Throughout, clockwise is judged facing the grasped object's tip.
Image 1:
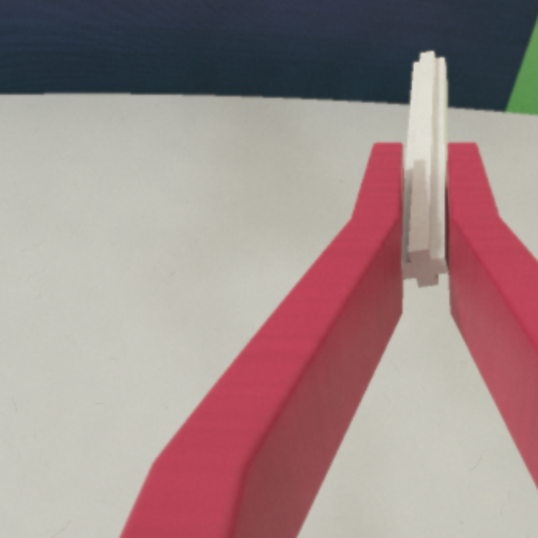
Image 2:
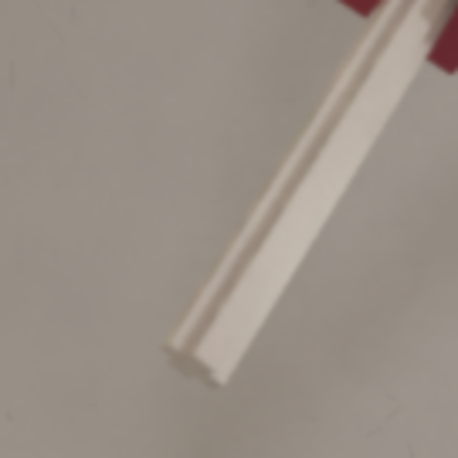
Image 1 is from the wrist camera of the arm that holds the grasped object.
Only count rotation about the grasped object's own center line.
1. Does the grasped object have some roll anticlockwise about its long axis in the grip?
No

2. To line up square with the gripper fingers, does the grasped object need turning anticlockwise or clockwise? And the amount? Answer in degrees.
Anticlockwise, 11.9°
